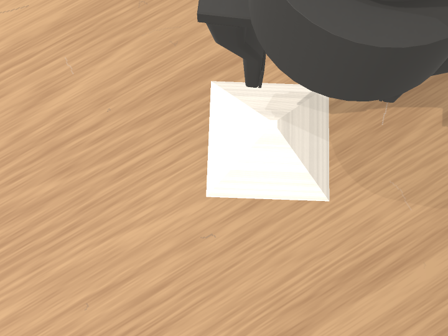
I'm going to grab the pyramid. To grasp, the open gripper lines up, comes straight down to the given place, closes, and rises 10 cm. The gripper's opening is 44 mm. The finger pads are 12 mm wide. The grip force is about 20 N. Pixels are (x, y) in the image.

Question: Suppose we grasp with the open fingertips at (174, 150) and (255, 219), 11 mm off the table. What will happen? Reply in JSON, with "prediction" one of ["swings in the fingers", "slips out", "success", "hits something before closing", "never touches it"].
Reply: {"prediction": "never touches it"}
